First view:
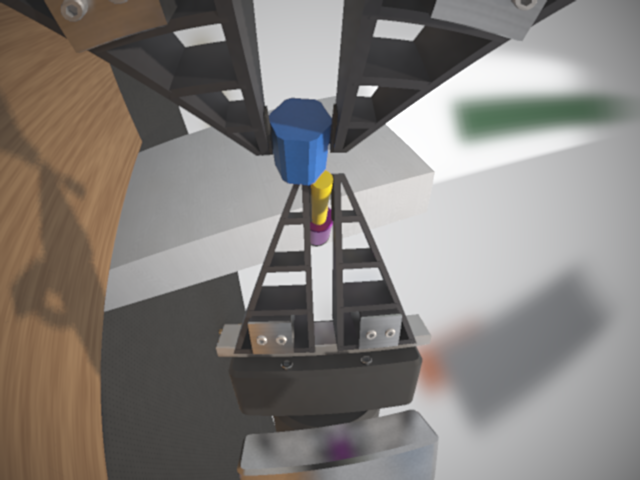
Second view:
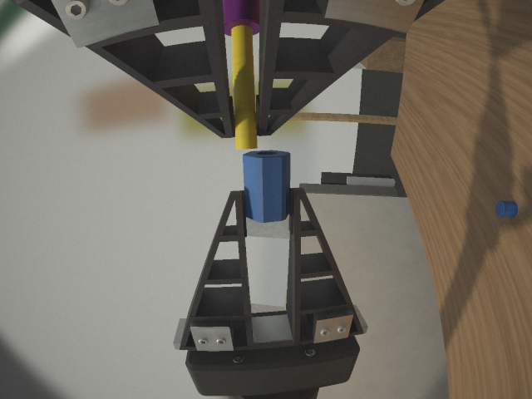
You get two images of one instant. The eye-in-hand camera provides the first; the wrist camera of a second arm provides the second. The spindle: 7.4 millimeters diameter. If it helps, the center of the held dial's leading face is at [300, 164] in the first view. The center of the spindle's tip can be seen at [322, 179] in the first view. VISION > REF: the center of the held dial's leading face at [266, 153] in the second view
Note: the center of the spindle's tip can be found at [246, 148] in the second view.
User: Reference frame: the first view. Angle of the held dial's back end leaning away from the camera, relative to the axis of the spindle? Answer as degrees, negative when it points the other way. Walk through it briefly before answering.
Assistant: If it were straight, the held dial would be seen about 27° from end-on
It's seen about 33° from end-on
Its back end leans 33 - 27 = 6° away from the camera, so its leading end points towards the camera
Answer: 6
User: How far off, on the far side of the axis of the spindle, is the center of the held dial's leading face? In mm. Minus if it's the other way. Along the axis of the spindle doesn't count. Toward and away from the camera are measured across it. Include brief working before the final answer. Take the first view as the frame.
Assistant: The first view: leading end at [300, 164], spindle at [322, 179]
The second view: leading end at [266, 153], spindle at [246, 148]
Let g be the gap along the axis, d the offset away from the first view's camera, and s the offset to the right in the first view
s ≈ -7.5 mm
In the first view it looks 4.3 mm out along the axis: 0.42 g + 0.9 d + 0.08 s = 4.3
In the second view it looks 2.0 mm out along the axis: 1.0 g - 0.02 d = 2.0
Solving: g = 2.1 mm, d = 4.5 mm
Answer: 4.5
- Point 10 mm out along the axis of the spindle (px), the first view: [323, 165]
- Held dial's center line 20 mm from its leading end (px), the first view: [300, 126]
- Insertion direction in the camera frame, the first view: [-0.03, 0.23, 0.97]
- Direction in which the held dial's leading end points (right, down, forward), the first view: [-0.05, 0.32, 0.94]
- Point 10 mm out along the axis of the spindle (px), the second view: [248, 177]
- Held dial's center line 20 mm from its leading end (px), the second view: [267, 204]
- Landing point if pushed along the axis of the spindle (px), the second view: [266, 147]
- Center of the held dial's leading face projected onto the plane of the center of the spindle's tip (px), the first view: [300, 167]
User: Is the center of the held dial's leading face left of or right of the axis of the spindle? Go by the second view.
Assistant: Right
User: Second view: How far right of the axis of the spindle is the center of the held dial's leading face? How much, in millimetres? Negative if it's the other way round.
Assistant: 7.0
